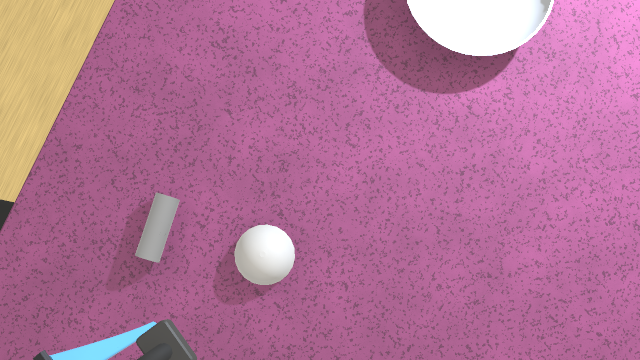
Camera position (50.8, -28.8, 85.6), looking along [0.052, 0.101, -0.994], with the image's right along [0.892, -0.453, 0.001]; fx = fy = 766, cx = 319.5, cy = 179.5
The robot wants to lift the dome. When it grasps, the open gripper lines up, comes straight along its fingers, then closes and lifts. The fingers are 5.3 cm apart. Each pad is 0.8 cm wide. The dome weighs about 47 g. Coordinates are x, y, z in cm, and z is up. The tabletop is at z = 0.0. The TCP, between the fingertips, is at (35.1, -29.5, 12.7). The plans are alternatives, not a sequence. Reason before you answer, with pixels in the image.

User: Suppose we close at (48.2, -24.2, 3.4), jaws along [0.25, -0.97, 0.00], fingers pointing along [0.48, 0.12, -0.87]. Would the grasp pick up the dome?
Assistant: Open fingertips: (262, 221) and (294, 258)
Their height above the table: 3.4 cm
Way in: clear.
Between the pads: nothing. They close 0.5 cm to the side of it.
Answer: No.

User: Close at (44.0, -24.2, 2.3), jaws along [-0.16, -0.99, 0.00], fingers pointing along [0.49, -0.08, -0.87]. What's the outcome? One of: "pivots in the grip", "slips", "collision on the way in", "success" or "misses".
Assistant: Open fingertips: (237, 234) and (251, 281)
Their height above the table: 2.3 cm
Way in: clear.
The fingers overlap it by 0.3 cm from their tips.
They meet a corner or a slope.
That's too steep for friction to hold.
Answer: slips
